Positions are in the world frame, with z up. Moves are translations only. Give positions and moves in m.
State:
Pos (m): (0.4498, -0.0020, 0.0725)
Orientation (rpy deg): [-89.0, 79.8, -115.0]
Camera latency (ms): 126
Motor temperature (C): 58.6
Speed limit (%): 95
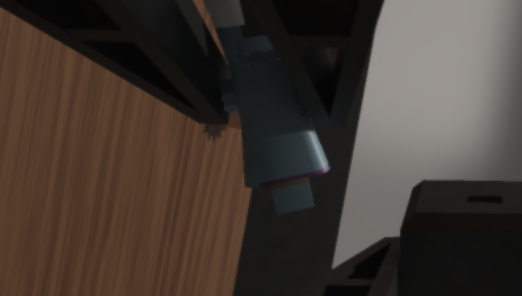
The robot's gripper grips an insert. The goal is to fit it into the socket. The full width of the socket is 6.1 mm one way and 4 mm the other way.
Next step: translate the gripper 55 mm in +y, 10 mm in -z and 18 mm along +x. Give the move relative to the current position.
(0.0180, 0.0550, -0.0100)

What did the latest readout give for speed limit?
95%
